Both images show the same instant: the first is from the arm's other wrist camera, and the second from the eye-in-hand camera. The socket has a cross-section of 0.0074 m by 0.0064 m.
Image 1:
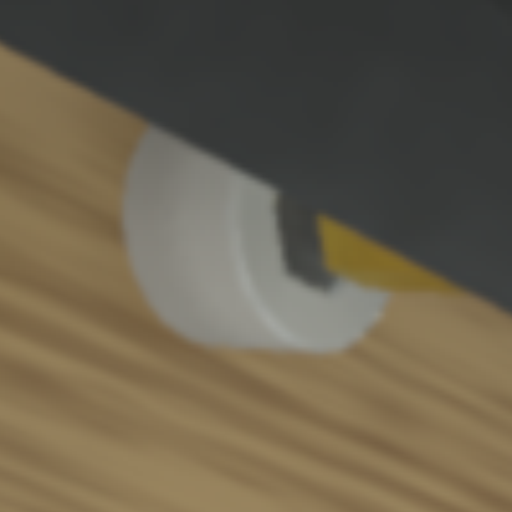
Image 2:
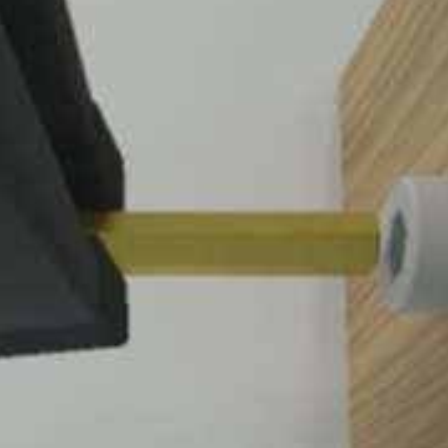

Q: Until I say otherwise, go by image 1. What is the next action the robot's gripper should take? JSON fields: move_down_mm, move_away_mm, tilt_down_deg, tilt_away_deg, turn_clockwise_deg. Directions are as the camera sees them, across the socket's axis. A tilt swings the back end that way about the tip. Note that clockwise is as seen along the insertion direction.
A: {"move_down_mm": 0.0, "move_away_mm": 0.1, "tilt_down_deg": 0, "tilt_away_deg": 0, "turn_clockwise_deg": 0}
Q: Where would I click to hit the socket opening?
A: [322, 228]
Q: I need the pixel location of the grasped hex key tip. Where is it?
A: [351, 229]
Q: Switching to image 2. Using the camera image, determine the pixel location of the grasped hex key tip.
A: [373, 244]
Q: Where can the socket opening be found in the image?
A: [395, 245]
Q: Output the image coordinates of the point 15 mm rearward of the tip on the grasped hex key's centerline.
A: [238, 244]
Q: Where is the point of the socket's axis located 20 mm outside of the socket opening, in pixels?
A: [215, 244]
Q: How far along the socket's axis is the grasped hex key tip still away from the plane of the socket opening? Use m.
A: 0.0025 m
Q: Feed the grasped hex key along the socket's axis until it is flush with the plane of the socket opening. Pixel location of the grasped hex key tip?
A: [395, 244]
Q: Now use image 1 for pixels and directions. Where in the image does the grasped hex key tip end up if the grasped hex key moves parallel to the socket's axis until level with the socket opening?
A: [321, 228]
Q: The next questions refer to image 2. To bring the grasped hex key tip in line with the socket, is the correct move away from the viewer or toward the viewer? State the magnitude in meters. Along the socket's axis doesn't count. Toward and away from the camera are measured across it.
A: 0.0000 m
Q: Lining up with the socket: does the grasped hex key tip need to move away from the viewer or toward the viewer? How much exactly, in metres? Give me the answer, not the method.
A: 0.0000 m
